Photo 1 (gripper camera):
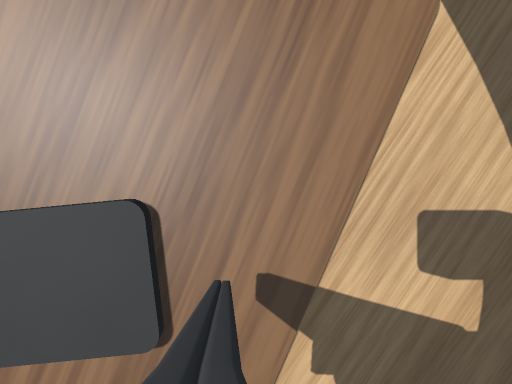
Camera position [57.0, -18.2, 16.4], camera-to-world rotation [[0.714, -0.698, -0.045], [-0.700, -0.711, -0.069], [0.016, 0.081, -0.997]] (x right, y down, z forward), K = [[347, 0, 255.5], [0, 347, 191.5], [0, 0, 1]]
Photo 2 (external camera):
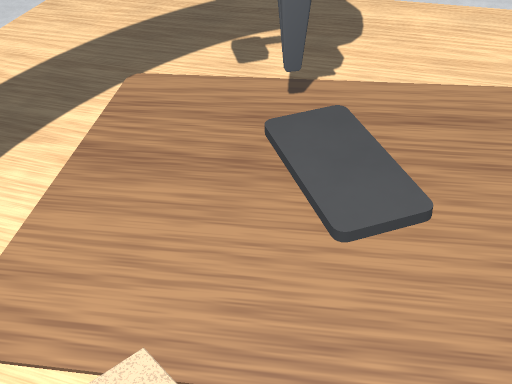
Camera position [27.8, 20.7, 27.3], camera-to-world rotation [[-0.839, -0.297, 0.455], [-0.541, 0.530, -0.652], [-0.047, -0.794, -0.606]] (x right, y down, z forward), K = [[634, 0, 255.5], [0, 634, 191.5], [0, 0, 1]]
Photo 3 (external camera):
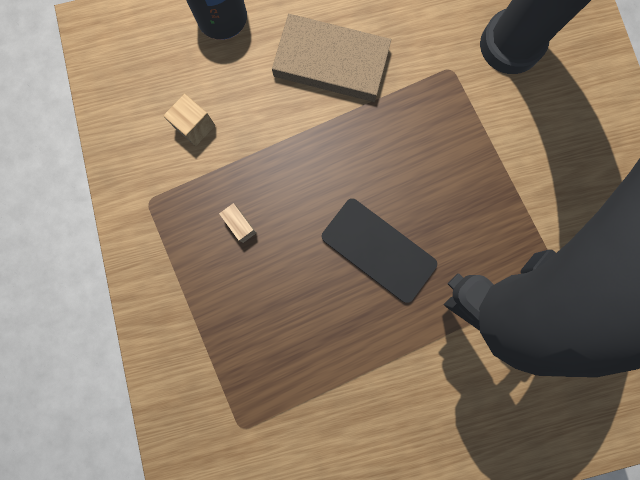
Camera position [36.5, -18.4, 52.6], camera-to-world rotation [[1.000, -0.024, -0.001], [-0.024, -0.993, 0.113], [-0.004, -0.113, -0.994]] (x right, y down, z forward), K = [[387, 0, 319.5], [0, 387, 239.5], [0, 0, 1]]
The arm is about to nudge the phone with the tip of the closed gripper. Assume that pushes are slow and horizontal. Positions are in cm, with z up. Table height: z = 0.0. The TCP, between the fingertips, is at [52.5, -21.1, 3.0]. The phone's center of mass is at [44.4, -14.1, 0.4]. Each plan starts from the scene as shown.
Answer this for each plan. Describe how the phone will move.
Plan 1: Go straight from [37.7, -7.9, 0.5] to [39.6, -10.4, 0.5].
It slides along with almost no turn.
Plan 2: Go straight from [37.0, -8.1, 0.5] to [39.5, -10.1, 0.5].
It slides along with almost no turn.
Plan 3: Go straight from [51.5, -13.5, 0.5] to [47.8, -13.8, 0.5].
It slides, and turns clockwise by about 10° (seen from above).
